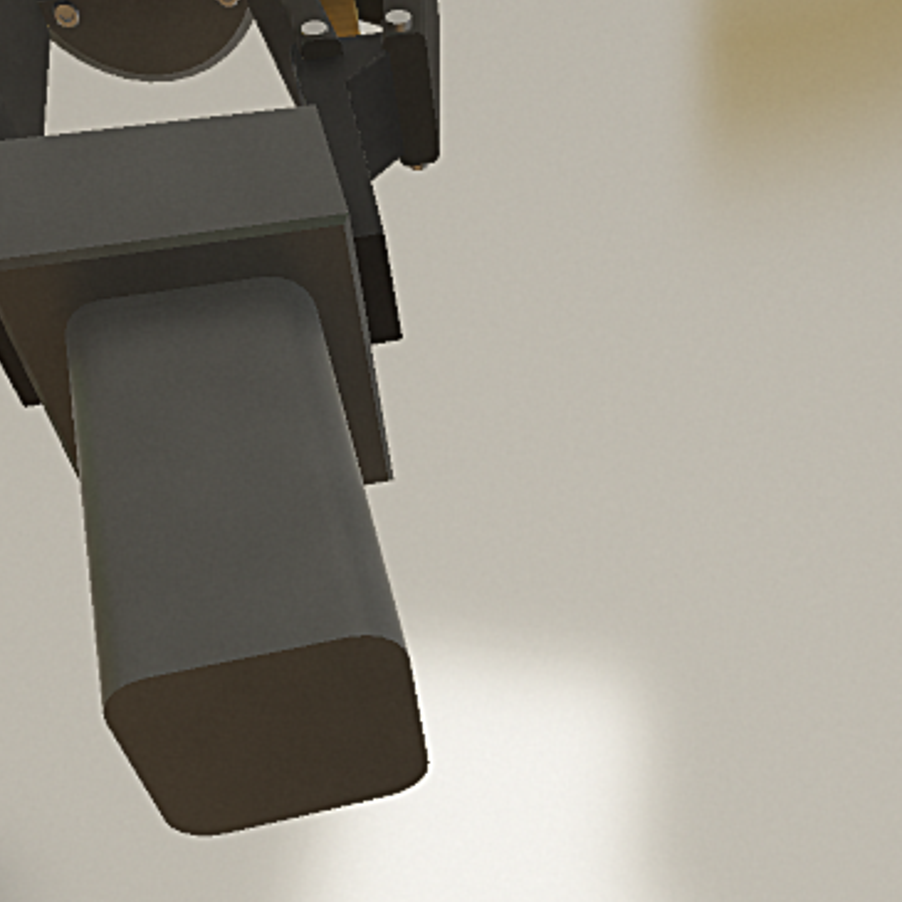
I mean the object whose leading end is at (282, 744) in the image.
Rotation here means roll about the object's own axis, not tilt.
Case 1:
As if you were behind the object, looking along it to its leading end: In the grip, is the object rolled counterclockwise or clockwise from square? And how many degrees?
counterclockwise, 2°
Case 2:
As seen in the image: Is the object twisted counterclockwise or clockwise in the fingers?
clockwise
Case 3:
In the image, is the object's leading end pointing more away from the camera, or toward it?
toward
